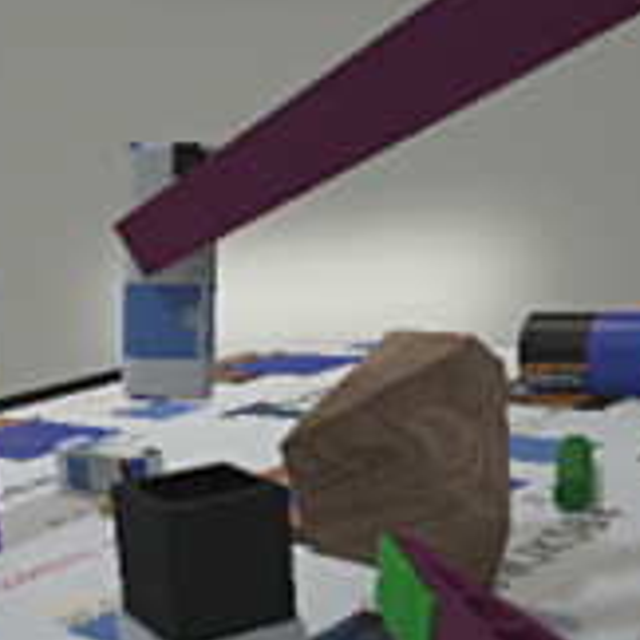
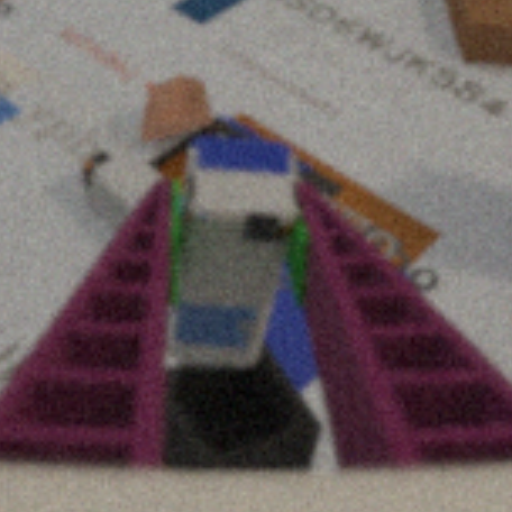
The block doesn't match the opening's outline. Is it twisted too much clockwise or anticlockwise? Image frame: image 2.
clockwise

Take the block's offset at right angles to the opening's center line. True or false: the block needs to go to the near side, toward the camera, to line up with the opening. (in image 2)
True

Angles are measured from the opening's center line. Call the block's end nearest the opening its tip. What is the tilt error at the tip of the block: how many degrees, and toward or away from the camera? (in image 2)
5° away from the camera

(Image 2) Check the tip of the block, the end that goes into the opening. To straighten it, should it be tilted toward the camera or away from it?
Toward the camera

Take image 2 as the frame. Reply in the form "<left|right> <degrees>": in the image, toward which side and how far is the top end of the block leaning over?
right 3

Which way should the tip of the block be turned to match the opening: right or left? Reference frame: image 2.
Right

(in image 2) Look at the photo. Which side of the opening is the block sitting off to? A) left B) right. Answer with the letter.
A
